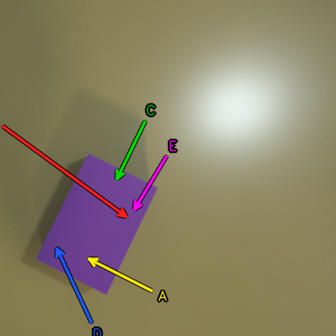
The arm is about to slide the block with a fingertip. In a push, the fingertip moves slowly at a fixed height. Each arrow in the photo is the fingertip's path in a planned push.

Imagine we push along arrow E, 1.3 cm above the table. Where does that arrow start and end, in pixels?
From (166, 156) to (134, 209)

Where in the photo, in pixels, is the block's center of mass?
(96, 220)

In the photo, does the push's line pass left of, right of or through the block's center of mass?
Right of it

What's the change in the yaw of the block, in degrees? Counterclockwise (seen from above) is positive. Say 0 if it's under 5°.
-15
